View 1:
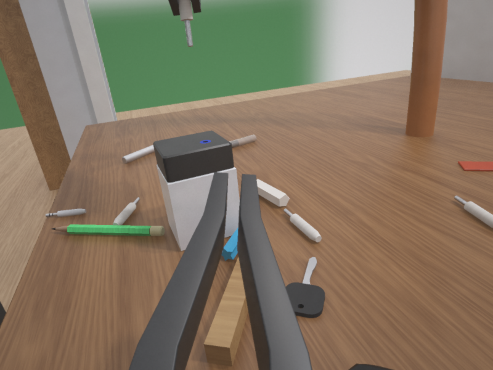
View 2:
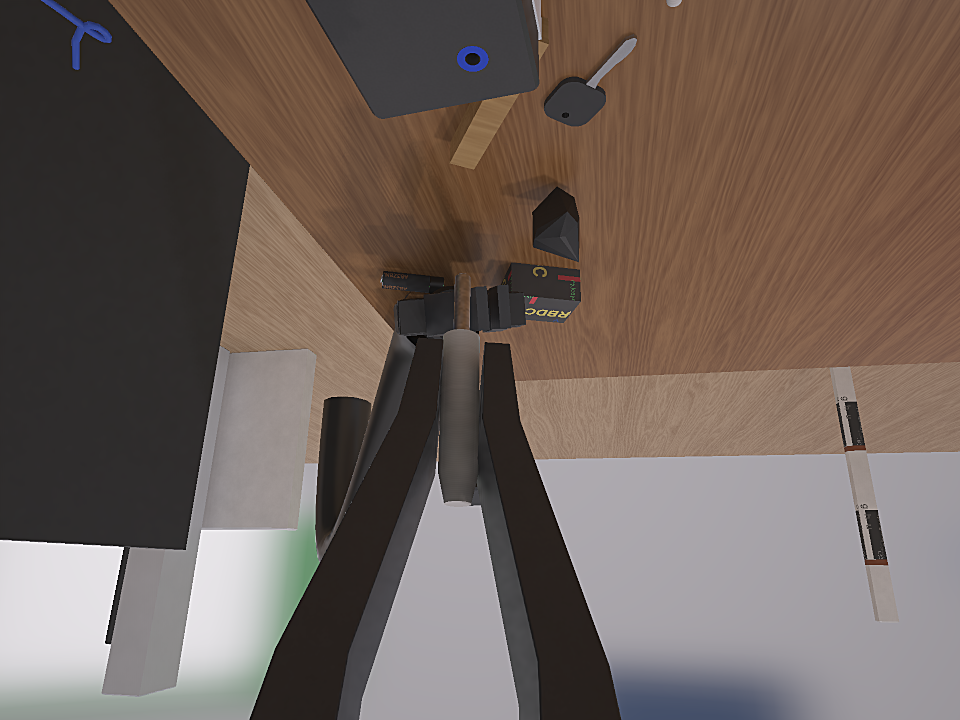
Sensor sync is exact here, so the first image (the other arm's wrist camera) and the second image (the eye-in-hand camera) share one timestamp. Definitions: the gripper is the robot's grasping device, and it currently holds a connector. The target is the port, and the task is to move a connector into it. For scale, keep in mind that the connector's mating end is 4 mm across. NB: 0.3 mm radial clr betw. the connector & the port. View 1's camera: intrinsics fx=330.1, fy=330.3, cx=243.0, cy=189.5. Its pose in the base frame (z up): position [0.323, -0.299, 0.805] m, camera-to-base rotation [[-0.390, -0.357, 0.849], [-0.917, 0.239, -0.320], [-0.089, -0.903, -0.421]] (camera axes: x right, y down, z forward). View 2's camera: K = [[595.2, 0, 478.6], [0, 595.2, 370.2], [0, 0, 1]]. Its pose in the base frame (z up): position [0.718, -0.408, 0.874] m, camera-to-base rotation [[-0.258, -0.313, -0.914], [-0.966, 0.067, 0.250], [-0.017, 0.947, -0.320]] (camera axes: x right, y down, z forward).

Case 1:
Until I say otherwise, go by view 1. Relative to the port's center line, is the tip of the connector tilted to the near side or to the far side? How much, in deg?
near side, 6°
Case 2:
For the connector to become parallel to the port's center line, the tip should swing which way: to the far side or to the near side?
far side
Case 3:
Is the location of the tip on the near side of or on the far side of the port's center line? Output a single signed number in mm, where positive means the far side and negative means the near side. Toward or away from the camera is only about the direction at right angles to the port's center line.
+1.9
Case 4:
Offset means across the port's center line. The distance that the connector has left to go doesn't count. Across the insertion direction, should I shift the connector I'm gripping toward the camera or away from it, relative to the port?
I should shift it toward the camera.
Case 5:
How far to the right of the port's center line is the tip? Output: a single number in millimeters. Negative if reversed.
-1.0
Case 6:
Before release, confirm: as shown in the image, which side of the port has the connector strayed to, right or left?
Left
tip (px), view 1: [190, 46]
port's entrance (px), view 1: [205, 141]
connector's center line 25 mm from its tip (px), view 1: [185, 9]
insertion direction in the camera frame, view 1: [0.09, 0.90, 0.42]
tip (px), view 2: [462, 276]
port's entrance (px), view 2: [472, 59]
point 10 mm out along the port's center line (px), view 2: [472, 85]
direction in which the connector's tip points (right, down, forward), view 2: [0.01, -0.91, 0.42]
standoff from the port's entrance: 73.5 mm
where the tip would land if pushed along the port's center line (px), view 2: [469, 53]
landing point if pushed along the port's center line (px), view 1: [204, 141]
